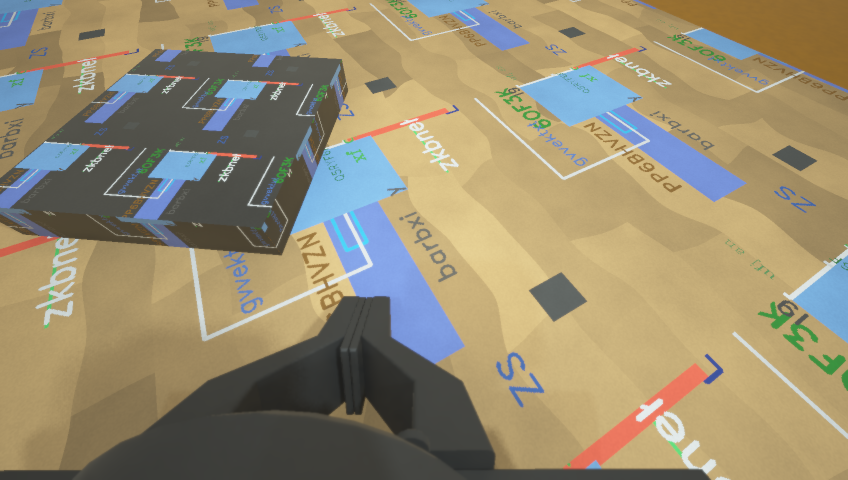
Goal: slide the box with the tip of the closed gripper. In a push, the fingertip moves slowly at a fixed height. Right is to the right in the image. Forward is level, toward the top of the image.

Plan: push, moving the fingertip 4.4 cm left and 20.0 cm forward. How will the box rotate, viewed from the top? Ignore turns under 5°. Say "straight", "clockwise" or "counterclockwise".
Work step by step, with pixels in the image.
The push goes from (368, 324) to (334, 46).
In the image, it goes mostly up.
The center of mass is at (207, 133).
The push's line passes right of the center of mass.
Pushing up, right of the center of mass, turns it counterclockwise.
Answer: counterclockwise
